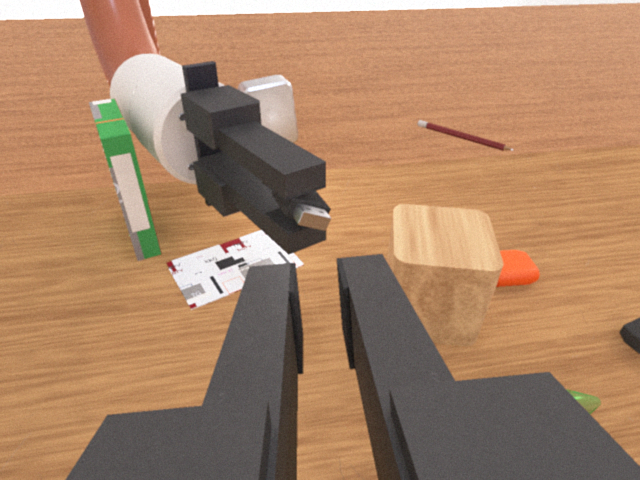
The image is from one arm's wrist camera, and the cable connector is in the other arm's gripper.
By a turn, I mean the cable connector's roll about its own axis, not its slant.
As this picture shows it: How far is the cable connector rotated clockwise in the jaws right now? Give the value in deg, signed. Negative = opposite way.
26

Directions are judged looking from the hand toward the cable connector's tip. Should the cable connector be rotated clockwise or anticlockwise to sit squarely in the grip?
Clockwise
